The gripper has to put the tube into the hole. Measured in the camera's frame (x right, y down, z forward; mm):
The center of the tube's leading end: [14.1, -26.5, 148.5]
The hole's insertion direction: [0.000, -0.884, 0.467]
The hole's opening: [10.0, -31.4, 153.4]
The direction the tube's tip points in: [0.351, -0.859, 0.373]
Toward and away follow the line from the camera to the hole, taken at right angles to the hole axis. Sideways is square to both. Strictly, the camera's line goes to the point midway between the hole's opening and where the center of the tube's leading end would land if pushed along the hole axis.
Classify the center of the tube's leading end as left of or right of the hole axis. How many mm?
4.3 mm right
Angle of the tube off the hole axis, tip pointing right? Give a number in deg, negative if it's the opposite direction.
21
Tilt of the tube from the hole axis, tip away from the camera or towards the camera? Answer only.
Towards
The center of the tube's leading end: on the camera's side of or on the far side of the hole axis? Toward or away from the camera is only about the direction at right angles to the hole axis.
Camera's side
